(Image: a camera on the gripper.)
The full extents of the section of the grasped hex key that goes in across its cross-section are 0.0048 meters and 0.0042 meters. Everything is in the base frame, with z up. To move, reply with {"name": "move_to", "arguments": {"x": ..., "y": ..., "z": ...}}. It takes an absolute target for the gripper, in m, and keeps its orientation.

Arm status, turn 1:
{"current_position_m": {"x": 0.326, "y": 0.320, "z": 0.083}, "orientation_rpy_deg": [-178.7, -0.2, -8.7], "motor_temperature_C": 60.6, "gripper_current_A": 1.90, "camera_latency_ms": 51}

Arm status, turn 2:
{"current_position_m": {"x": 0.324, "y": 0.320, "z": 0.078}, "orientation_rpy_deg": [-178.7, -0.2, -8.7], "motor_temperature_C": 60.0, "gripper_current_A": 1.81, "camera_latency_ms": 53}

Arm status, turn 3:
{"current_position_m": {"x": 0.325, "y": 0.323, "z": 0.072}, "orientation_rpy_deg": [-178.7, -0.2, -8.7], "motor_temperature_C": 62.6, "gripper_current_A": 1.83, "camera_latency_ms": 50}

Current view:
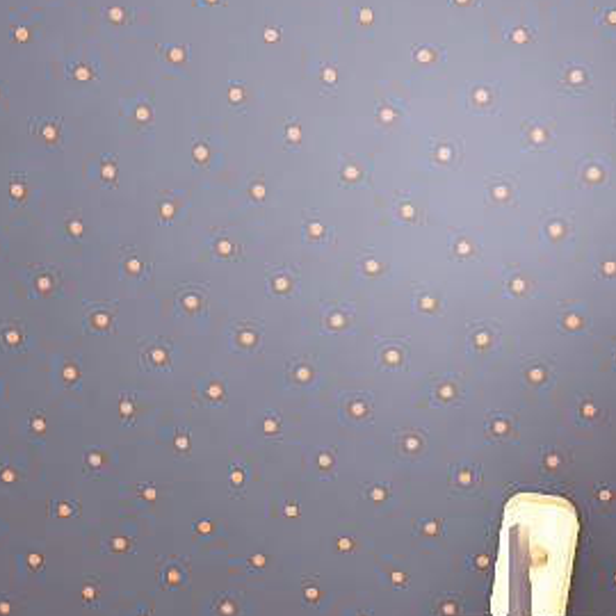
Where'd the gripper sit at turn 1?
{"x": 0.326, "y": 0.320, "z": 0.083}
